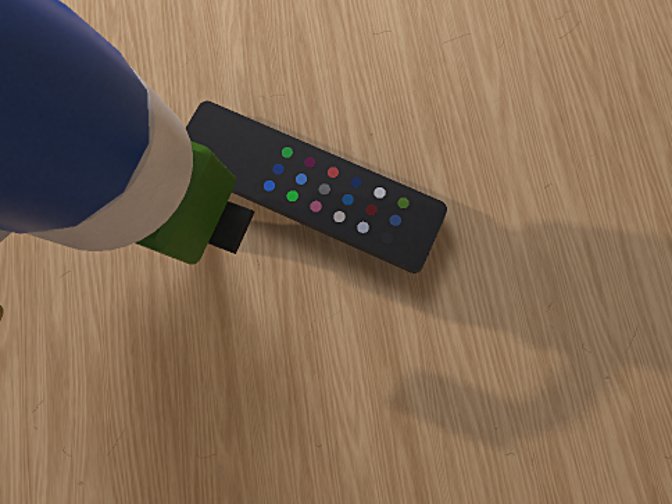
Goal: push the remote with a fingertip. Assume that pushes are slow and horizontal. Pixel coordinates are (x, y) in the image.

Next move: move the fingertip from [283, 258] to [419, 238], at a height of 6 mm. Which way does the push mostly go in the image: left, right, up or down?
right

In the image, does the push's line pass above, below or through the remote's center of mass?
Below it

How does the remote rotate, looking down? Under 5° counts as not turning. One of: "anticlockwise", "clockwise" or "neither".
anticlockwise
